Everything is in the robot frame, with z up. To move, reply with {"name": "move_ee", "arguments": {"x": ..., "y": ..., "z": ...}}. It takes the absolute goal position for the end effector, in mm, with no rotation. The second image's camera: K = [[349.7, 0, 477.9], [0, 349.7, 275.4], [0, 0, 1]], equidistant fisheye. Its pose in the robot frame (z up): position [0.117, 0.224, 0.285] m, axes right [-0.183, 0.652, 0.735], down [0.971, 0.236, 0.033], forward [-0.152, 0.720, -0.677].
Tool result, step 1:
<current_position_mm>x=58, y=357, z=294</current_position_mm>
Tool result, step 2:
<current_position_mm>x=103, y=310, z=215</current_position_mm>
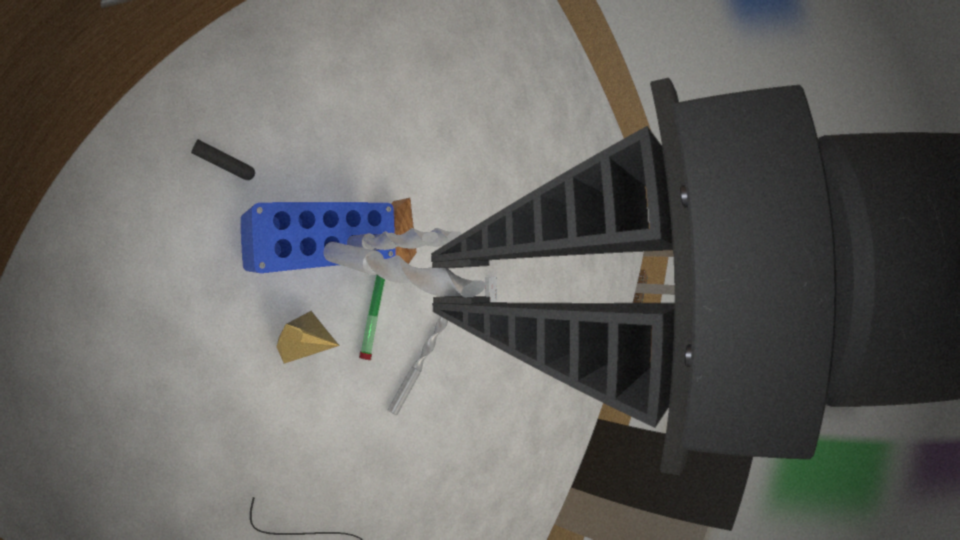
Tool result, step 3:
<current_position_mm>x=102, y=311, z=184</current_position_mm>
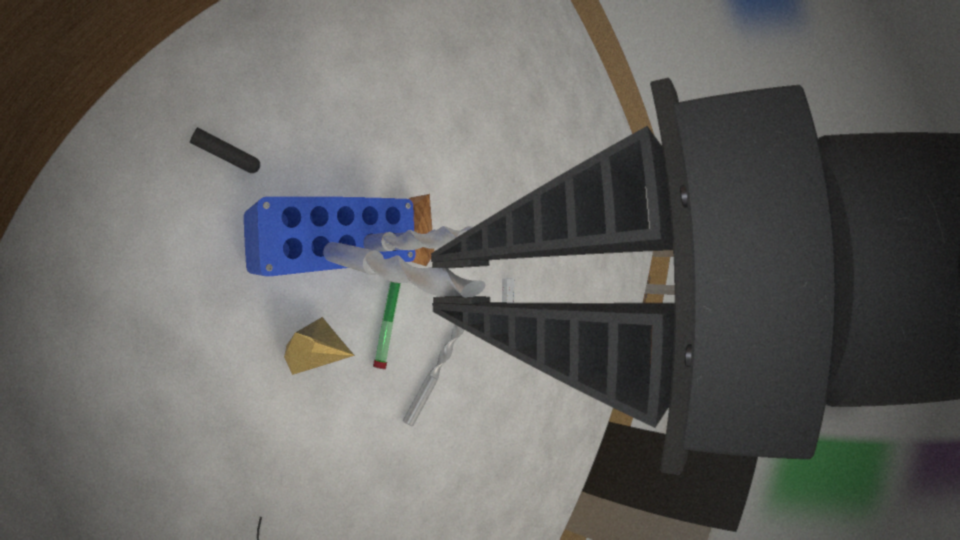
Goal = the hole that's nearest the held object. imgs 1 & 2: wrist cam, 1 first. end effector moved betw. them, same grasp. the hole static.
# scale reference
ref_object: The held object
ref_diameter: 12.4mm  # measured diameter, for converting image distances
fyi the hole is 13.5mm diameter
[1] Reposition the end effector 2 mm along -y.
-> {"name": "move_ee", "arguments": {"x": 102, "y": 309, "z": 184}}

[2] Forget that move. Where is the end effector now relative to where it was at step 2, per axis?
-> x=-1, y=1, z=-31

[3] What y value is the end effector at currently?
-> 311 mm
